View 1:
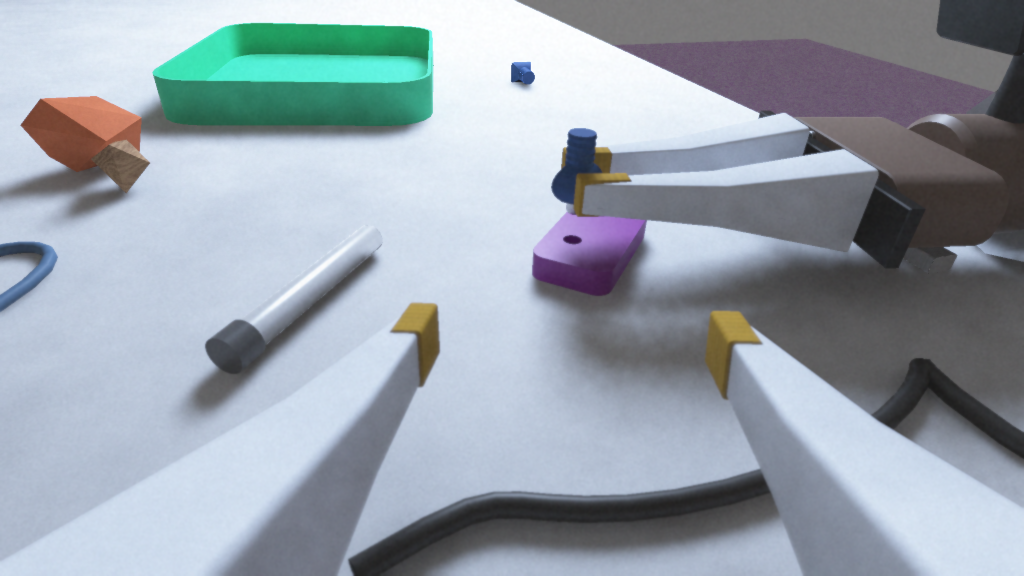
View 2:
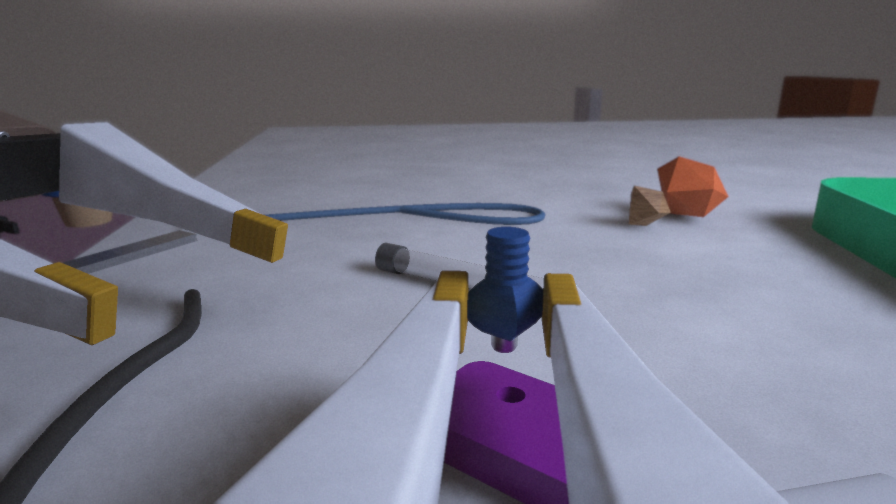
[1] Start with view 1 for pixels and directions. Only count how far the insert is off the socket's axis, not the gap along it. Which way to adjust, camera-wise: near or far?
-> Far.
